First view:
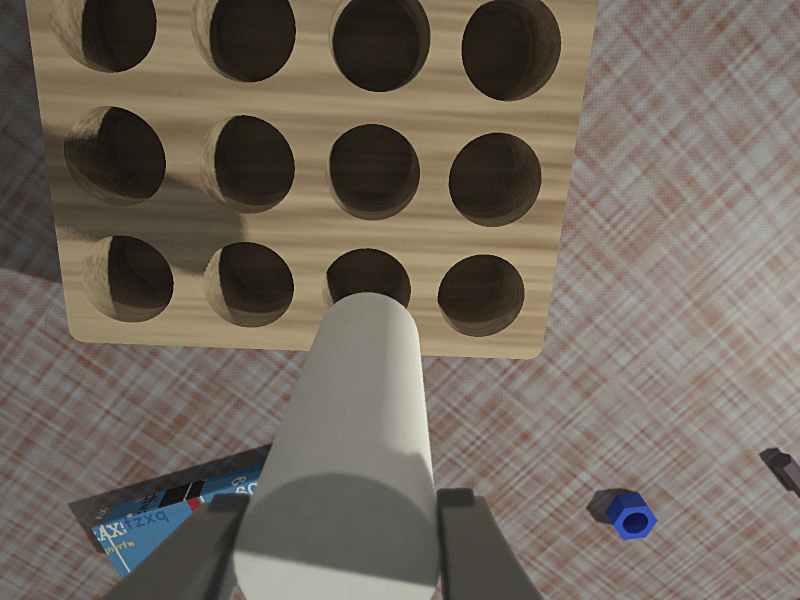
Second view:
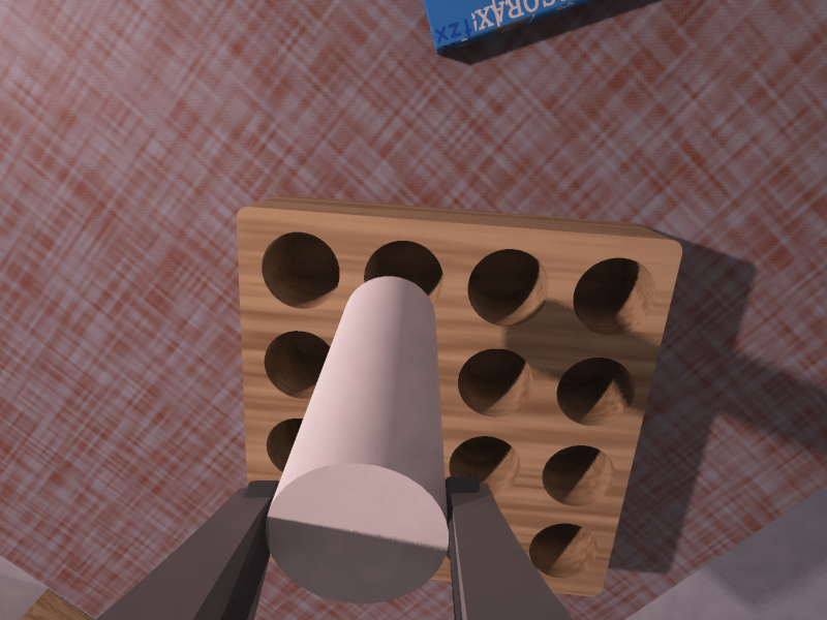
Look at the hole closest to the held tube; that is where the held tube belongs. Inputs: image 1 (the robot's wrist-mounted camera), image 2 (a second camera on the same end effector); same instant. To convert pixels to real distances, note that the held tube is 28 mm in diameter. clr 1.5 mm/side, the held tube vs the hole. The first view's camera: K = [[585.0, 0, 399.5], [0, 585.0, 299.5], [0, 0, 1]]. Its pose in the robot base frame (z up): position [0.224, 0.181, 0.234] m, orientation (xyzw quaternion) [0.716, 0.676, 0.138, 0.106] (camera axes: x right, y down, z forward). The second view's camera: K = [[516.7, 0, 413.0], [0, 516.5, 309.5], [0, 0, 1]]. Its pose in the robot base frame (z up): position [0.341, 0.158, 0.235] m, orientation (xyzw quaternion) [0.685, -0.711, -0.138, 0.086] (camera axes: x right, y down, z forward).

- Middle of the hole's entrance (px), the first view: (366, 291)
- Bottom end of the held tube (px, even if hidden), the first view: (368, 339)
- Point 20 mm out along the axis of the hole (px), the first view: (366, 311)
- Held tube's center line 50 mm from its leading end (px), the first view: (356, 428)
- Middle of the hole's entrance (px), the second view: (403, 279)
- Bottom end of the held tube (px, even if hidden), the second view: (390, 318)
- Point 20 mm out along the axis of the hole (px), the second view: (398, 294)
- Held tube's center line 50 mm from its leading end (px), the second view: (376, 405)
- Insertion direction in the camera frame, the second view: [0.07, -0.31, 0.95]
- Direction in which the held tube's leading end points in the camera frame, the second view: [0.02, -0.37, 0.93]
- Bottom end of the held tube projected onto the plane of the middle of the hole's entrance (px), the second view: (402, 281)
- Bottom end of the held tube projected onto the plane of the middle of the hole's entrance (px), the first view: (367, 289)

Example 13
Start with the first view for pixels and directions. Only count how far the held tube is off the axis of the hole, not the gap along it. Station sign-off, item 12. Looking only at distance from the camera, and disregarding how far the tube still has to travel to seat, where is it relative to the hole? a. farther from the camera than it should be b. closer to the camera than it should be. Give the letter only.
b

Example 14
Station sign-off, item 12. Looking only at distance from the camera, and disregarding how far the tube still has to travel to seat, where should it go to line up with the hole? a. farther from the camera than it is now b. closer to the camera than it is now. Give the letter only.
a

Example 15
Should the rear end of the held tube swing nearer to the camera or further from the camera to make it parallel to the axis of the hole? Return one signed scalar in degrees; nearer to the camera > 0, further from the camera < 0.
-3

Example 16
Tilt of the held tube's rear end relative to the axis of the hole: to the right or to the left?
Left

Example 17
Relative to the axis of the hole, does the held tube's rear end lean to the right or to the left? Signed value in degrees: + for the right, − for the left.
-3

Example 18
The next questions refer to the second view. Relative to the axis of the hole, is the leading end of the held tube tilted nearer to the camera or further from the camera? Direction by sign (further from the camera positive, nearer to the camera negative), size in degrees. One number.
-2

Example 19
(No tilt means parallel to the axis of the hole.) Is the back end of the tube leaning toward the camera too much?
No
